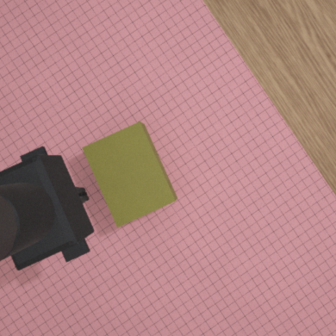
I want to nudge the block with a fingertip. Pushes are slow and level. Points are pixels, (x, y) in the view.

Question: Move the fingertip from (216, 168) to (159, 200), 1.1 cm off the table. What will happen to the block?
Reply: It slides, and turns clockwise by about 20° (seen from above).
